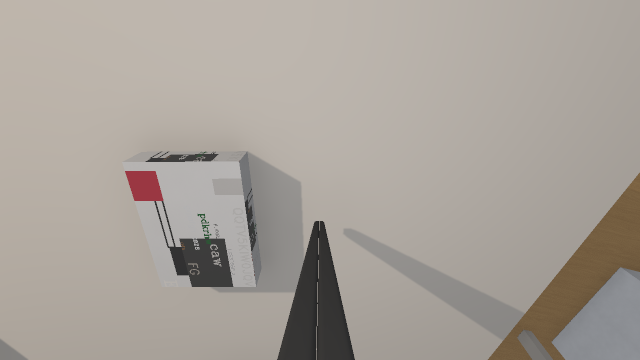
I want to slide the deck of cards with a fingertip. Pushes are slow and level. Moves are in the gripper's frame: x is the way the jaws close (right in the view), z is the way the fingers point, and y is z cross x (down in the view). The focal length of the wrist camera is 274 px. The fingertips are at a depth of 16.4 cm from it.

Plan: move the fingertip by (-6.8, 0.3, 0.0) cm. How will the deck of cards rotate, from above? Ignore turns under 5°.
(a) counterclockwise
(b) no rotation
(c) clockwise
b

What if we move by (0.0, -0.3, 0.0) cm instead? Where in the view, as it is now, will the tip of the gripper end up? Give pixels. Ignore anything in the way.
(319, 220)

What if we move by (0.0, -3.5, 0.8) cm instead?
(320, 163)
